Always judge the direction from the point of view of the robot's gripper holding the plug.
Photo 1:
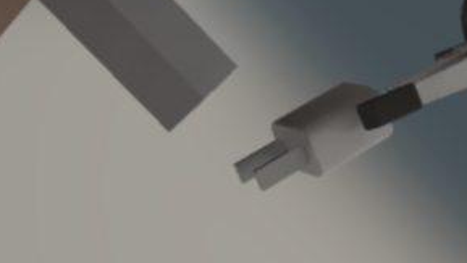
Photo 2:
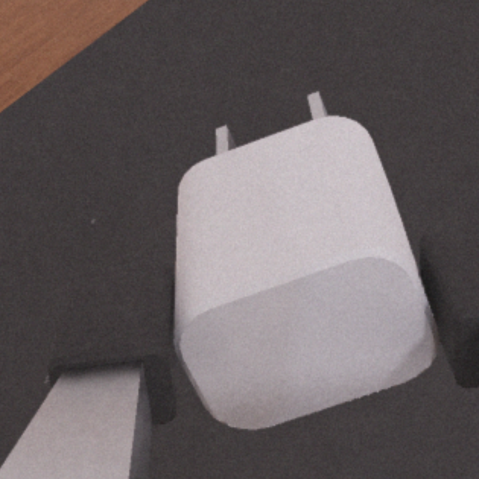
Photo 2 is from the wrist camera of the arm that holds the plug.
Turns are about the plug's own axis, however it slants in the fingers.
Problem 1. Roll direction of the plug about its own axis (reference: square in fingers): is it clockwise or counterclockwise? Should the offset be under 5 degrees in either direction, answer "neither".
Counterclockwise
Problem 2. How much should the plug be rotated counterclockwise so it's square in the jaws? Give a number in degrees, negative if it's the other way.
-16
